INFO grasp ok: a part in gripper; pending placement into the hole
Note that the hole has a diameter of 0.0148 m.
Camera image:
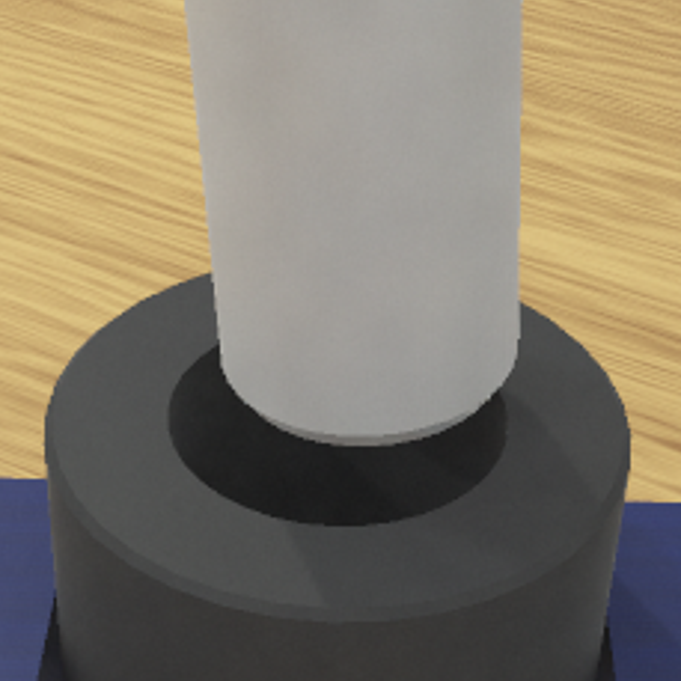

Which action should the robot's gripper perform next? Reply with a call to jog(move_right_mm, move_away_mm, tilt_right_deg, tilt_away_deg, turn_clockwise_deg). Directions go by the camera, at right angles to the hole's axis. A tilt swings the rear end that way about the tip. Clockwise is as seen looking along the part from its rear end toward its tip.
jog(-1.3, -1.4, 5, 0, 0)
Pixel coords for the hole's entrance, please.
x=337, y=415
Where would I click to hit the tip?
x=369, y=364
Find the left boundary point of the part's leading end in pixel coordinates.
x=238, y=367
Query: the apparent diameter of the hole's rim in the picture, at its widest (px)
340
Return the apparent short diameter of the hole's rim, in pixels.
208
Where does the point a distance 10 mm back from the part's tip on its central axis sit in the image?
x=360, y=157
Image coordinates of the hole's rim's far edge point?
x=343, y=317
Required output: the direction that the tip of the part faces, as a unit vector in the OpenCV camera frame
[0.07, 0.71, 0.70]
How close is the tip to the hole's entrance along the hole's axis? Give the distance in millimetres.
1.7 mm
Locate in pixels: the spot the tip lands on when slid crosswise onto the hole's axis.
x=339, y=383
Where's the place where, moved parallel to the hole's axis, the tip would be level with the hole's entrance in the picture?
x=368, y=396
